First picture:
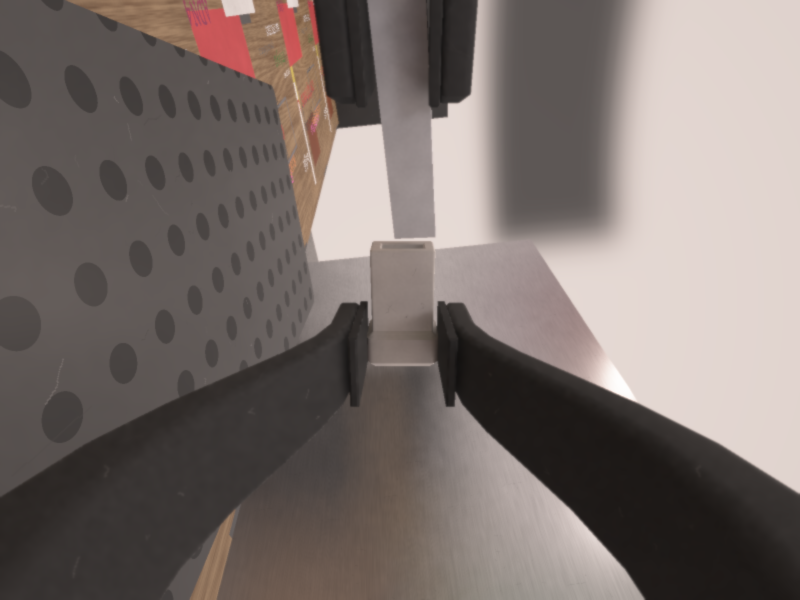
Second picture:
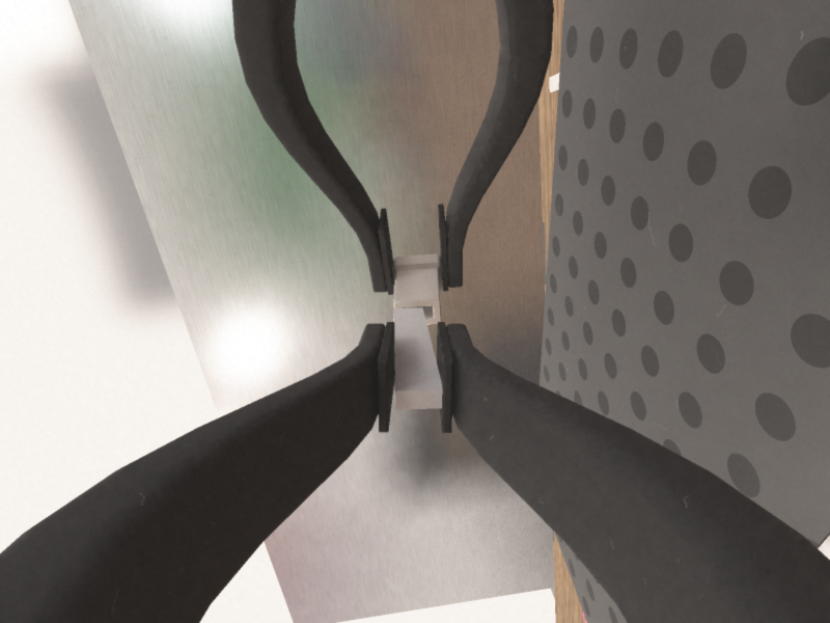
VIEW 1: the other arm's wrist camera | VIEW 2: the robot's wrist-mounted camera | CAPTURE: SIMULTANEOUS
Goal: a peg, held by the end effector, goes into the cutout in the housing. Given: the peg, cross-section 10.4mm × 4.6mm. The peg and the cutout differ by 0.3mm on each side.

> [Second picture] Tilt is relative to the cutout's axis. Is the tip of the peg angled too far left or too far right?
Too far left

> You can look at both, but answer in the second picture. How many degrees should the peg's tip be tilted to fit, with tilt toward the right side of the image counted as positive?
3°

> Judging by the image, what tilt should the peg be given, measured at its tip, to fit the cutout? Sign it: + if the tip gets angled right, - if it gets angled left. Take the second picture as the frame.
3°

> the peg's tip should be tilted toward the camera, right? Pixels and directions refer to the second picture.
yes

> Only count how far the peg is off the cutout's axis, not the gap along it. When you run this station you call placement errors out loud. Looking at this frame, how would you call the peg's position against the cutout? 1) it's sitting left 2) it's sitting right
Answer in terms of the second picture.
1

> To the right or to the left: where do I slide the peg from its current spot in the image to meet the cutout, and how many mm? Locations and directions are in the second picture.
To the right, 3.5 mm

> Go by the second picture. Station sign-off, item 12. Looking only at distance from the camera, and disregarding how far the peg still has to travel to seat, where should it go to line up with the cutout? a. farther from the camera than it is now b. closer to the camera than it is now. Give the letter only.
a

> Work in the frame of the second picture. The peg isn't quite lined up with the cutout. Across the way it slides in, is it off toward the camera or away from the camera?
toward

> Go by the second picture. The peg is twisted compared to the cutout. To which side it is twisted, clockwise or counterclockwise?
Clockwise
